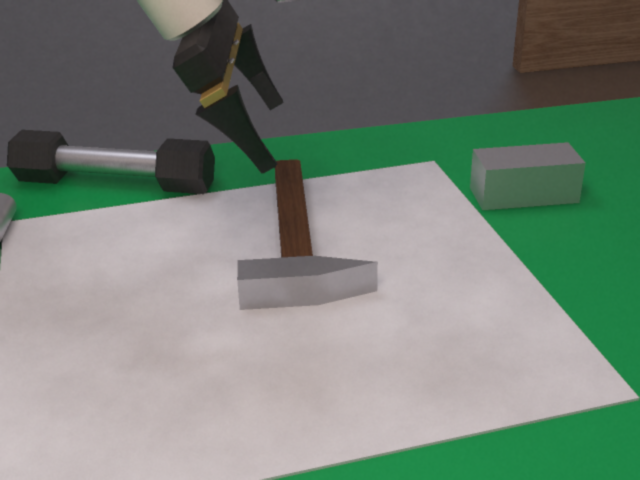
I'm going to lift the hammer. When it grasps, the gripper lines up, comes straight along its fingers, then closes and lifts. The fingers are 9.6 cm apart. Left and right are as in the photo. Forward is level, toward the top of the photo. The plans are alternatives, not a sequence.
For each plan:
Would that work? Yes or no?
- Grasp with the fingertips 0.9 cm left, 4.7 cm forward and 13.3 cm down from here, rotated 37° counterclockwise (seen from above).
No
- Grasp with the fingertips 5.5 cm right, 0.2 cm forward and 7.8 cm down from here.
No
